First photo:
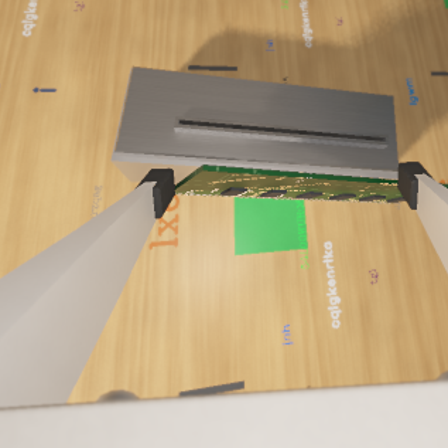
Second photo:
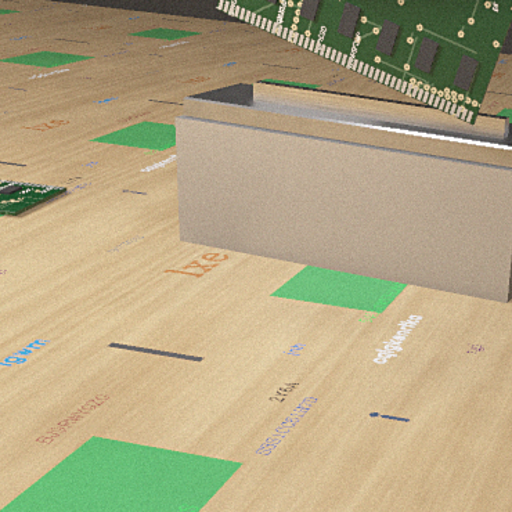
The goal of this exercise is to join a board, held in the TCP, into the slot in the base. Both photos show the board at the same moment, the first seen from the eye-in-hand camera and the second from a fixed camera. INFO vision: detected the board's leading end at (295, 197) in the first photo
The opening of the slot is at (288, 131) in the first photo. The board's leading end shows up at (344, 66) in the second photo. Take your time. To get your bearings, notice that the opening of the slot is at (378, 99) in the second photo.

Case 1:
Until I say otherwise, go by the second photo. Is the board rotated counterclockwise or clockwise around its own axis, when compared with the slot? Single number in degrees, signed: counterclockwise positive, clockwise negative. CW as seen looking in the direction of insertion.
3

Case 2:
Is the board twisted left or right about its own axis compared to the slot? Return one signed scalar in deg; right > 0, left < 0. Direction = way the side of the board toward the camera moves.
3

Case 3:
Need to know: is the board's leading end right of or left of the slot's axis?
Left

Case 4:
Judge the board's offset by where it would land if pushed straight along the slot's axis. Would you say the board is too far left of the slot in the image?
Yes

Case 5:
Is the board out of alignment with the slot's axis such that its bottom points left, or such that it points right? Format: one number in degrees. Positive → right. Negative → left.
-15

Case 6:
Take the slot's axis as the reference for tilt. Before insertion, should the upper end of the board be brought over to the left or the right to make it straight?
left

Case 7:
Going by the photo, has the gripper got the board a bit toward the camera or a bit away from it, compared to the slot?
A bit toward the camera, 29.6 mm.

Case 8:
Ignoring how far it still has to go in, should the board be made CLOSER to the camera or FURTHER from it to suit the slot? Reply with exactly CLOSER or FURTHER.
FURTHER

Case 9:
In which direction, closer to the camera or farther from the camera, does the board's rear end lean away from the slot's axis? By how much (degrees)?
Closer, 7 deg

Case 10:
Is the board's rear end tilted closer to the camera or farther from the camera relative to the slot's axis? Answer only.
Closer

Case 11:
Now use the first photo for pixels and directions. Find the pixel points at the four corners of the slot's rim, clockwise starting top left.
(183, 120), (381, 137), (382, 141), (183, 124)

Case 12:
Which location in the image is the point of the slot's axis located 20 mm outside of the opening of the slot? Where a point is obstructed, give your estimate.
(296, 116)

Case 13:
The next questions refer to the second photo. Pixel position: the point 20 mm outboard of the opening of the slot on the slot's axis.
(380, 42)

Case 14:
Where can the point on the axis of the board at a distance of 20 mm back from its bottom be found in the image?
(361, 7)

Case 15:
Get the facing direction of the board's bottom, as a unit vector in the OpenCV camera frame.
[-0.35, 0.82, 0.45]

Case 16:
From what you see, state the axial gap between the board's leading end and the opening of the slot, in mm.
15.5 mm

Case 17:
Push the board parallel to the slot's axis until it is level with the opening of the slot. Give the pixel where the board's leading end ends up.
(343, 113)

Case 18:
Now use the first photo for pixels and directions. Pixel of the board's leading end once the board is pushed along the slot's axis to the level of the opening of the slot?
(288, 203)

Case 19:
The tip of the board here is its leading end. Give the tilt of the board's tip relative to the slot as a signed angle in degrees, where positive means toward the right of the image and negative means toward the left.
-16°

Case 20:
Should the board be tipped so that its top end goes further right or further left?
left
